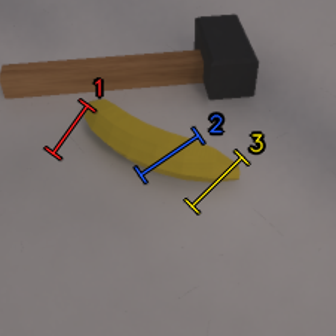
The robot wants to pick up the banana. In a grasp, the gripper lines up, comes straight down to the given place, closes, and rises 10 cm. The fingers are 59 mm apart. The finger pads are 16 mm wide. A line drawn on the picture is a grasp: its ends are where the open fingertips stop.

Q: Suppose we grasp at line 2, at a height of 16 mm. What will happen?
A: It slips out of the fingers as they lift.
